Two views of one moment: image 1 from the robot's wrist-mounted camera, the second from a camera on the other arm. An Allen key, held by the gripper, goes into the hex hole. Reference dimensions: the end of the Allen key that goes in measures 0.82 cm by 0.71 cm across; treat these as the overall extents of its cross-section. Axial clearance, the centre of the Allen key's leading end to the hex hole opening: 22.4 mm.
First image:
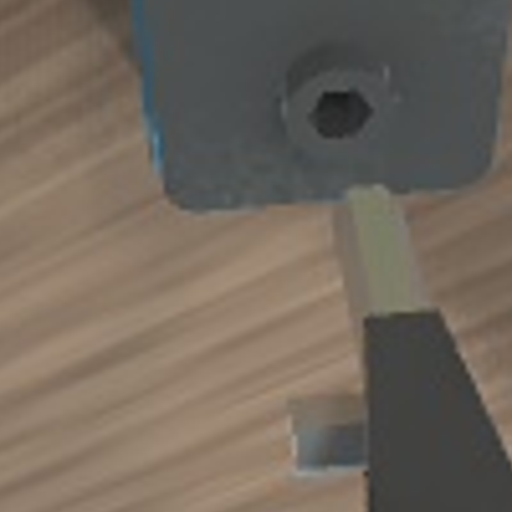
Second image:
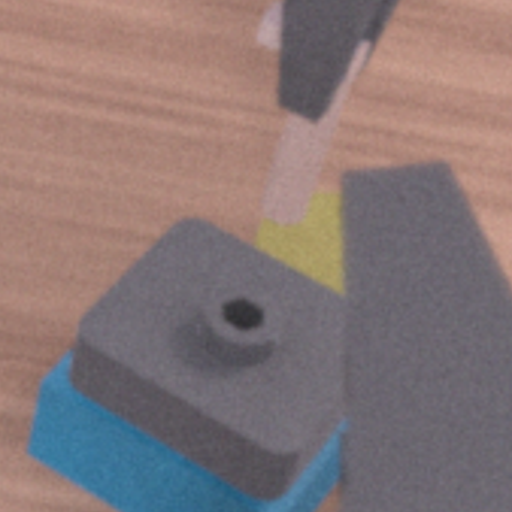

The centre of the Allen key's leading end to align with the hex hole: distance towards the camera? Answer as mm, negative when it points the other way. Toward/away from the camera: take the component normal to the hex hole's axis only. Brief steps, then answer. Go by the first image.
The first image: tip at [365, 208], hex hole at [340, 114]
The second image: tip at [281, 212], hex hole at [243, 314]
Let g be the gap along the axis, d the offset away from the first image's camera, and s the offset to the right in the first image
s ≈ 0.6 mm
In the first image it looks 11.1 mm out along the axis: 0.62 g + 0.78 d = 11.1
In the second image it looks 18.6 mm out along the axis: 0.71 g - 0.69 d - 0.09 s = 18.6
Solving: g = 22.6 mm, d = -3.8 mm
Answer: -3.8
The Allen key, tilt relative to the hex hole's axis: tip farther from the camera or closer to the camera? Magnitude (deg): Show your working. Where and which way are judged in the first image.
If it were straight, the Allen key would be seen about 43° from end-on
It's seen about 40° from end-on
Its tail end leans 43 - 40 = 3° closer to the camera, so its tip points farther from the camera
Answer: farther, 3°
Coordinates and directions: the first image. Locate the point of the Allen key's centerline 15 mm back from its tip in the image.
[385, 295]
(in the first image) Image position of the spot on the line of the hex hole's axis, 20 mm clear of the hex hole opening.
[362, 218]
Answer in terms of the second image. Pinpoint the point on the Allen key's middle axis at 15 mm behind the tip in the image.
[303, 144]
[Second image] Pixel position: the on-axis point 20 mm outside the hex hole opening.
[267, 234]
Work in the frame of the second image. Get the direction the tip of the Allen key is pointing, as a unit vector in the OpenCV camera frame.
[-0.14, 0.74, 0.66]
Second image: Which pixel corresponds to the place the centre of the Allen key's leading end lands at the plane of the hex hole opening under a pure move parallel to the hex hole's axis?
[252, 302]
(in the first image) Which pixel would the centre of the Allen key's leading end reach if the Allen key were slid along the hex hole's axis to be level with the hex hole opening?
[339, 91]
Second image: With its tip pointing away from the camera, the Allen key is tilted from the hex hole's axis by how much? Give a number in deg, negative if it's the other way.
-3
